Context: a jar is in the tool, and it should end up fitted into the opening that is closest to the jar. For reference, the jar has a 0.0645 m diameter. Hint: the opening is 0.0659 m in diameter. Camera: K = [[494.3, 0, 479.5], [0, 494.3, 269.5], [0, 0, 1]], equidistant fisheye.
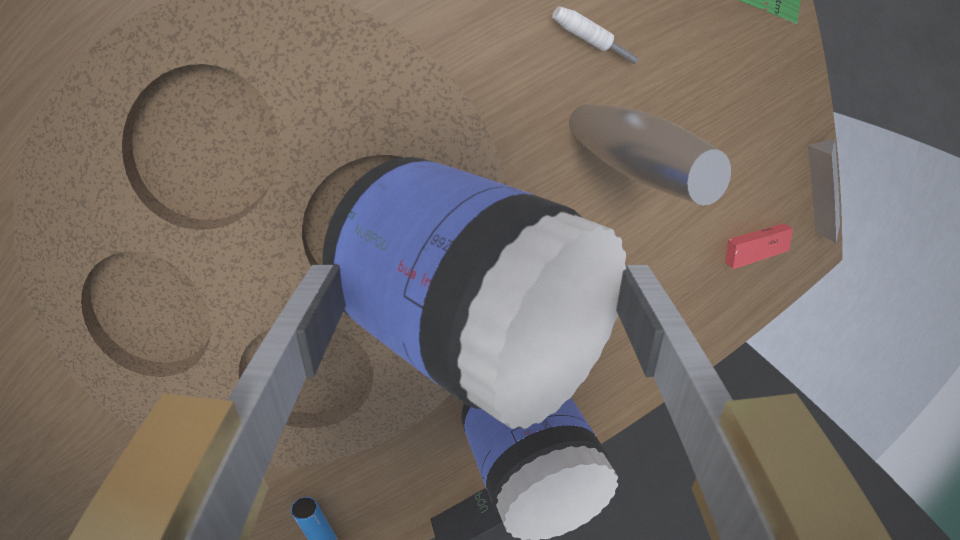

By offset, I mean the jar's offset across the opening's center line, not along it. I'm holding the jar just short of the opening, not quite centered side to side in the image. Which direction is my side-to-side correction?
Leftward.
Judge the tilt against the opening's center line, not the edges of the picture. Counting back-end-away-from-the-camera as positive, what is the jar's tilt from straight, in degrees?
8 degrees
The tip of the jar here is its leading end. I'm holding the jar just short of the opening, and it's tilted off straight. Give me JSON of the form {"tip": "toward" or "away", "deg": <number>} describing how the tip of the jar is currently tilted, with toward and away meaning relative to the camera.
{"tip": "toward", "deg": 8}
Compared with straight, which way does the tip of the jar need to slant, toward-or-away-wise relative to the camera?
Away from the camera
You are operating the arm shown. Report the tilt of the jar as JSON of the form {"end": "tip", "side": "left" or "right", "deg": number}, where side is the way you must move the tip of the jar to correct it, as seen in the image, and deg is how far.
{"end": "tip", "side": "right", "deg": 29}
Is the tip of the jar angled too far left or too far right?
Too far left
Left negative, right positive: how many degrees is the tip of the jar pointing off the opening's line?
-29°
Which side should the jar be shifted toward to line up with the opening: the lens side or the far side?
the far side
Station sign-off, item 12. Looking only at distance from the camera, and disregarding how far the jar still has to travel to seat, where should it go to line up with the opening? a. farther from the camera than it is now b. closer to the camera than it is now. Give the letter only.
a
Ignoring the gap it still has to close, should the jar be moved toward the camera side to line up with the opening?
No
